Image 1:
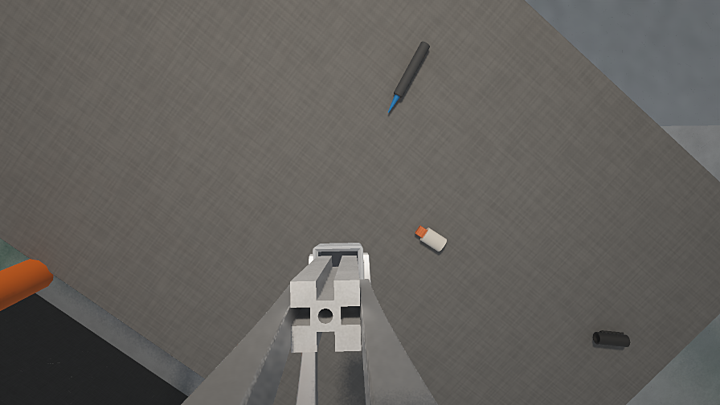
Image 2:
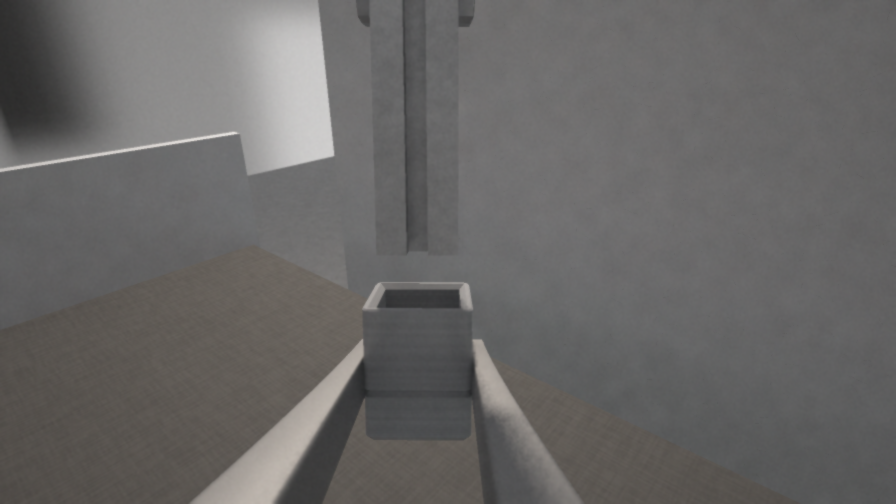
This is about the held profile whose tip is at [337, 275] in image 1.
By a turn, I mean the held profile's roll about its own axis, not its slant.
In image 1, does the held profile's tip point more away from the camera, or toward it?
away
